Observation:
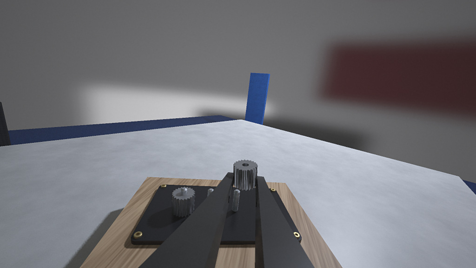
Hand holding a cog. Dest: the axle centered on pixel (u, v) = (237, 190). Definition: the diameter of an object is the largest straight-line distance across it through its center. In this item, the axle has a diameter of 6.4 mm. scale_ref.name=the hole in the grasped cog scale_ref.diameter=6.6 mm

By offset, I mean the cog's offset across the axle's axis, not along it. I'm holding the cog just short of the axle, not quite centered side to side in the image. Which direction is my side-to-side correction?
Leftward.
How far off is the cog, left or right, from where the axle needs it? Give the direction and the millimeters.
7.2 mm right
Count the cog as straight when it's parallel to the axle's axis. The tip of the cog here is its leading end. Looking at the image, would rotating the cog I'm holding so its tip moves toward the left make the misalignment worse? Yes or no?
No
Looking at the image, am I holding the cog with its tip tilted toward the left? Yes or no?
No
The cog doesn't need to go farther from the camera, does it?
Yes, it does.
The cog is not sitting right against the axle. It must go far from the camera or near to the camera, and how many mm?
Far from the camera, by 12.7 mm.
